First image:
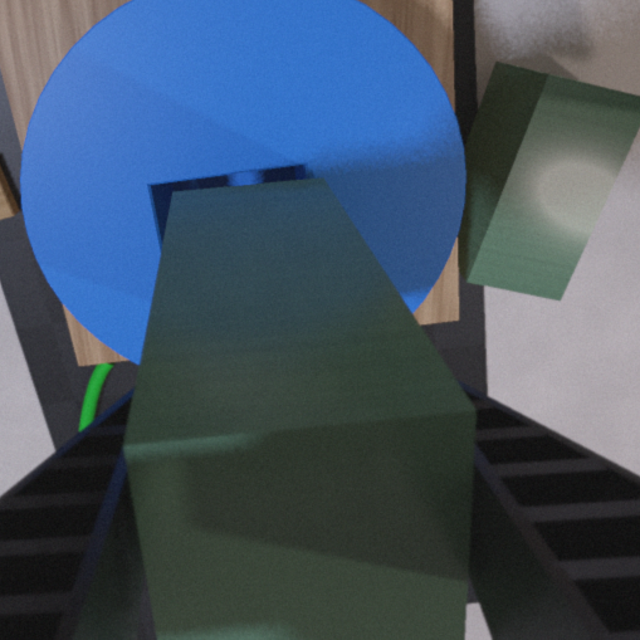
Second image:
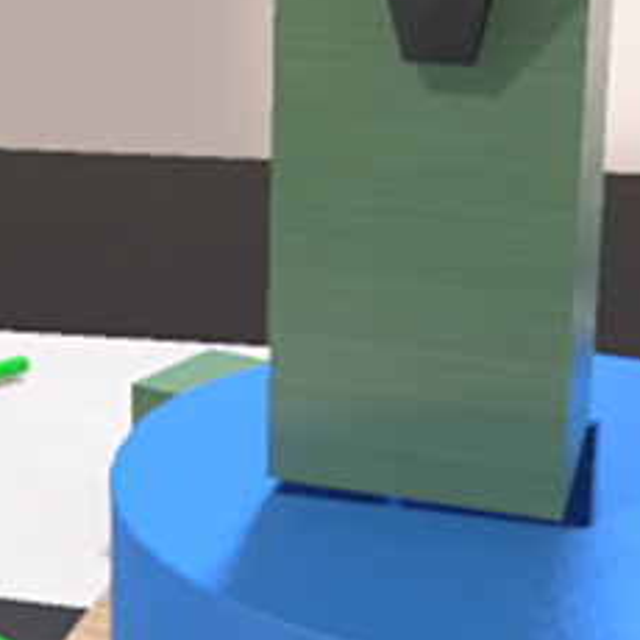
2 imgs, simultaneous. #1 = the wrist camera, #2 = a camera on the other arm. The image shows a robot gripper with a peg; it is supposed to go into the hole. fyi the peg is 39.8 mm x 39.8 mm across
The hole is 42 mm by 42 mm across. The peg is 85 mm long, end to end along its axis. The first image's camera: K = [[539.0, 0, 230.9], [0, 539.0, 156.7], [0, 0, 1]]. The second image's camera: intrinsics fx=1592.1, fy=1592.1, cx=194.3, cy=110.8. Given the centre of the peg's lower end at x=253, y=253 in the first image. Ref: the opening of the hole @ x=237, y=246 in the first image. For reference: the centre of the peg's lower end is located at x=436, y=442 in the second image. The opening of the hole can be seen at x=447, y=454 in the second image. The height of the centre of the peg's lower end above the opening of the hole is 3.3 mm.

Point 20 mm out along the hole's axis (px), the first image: x=239, y=283
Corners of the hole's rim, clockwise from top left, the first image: x=150, y=185, x=305, y=165, x=320, y=302, x=176, y=320
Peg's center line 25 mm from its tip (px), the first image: x=262, y=302
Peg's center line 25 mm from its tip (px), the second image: x=442, y=277
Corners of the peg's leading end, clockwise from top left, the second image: x=335, y=379, x=590, y=411, x=561, y=520, x=266, y=477
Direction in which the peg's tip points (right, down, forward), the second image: [-0.01, 0.98, 0.19]
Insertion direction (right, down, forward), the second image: [-0.01, 0.99, 0.15]
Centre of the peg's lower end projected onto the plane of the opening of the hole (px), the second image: x=436, y=463
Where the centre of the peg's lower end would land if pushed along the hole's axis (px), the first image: x=253, y=248
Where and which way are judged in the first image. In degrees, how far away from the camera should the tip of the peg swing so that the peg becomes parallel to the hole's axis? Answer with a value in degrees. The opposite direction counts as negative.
-1
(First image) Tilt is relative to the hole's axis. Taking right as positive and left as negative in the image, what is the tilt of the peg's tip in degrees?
-2°
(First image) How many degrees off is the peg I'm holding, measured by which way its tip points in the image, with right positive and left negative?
-2°
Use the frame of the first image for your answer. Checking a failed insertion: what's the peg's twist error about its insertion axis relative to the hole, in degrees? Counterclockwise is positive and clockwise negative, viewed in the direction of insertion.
-3°
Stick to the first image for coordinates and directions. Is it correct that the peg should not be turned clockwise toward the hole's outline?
Yes
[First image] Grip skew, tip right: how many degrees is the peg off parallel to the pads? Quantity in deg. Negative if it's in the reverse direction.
-2
